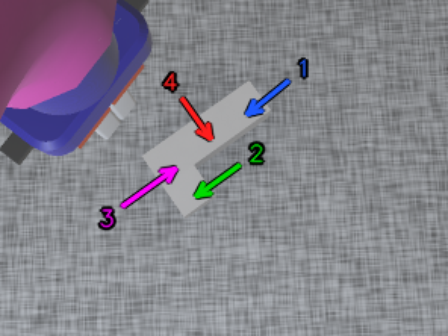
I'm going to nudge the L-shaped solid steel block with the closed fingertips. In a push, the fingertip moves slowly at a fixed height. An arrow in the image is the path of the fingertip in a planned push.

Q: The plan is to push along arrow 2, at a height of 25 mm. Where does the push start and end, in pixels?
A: From [238, 165] to [197, 195]

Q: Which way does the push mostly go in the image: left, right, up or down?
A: left

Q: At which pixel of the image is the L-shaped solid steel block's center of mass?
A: [203, 148]

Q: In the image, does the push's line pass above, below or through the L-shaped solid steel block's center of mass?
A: Below it

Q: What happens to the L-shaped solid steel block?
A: It slides, and turns clockwise by about 20° (seen from above).
